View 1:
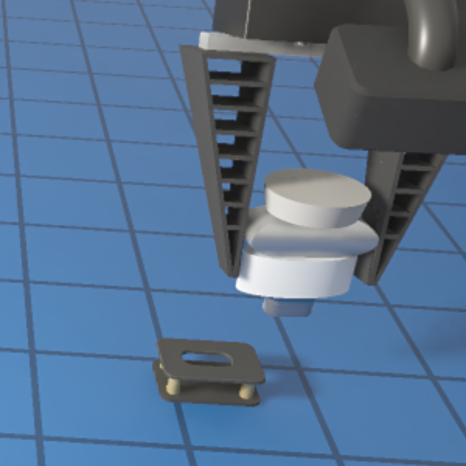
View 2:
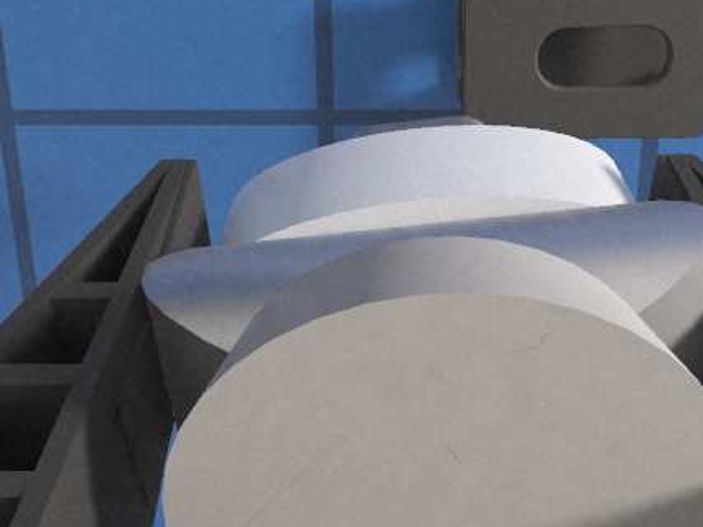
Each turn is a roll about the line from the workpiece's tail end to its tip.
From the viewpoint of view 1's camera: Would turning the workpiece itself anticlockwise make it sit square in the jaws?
no
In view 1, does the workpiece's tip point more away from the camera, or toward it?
away
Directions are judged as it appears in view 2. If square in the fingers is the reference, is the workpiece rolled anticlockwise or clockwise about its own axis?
anticlockwise
